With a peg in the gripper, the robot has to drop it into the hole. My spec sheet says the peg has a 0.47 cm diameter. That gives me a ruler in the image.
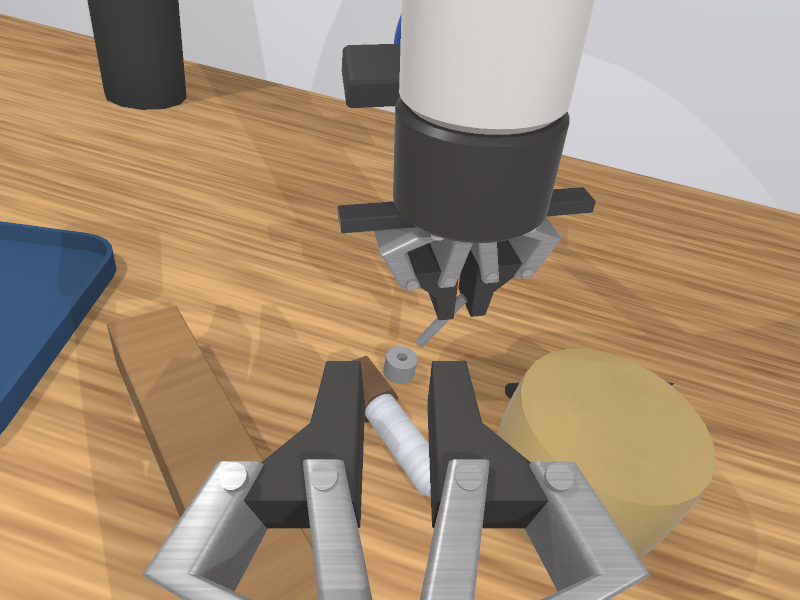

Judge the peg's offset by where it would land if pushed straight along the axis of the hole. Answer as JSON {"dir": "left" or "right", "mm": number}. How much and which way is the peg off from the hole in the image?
{"dir": "right", "mm": 6.2}
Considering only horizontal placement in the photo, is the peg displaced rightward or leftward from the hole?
It's displaced rightward.
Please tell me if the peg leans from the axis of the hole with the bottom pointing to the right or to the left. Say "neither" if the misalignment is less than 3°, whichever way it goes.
left
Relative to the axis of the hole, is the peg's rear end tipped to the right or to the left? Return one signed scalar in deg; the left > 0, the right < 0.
-27
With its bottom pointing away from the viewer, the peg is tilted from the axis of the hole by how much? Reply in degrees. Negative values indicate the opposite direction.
-13
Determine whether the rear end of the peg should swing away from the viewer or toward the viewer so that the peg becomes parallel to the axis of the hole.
toward
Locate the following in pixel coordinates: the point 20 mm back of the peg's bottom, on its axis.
(446, 314)
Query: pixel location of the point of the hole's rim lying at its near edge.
(401, 360)
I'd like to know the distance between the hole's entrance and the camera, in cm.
25.6 cm
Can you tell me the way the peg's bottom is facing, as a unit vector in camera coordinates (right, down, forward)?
[-0.61, 0.68, 0.42]
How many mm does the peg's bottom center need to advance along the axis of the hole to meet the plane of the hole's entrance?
9.8 mm
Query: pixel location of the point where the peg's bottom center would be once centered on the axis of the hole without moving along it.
(405, 341)
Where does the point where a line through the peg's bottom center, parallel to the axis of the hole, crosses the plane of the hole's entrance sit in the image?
(415, 359)
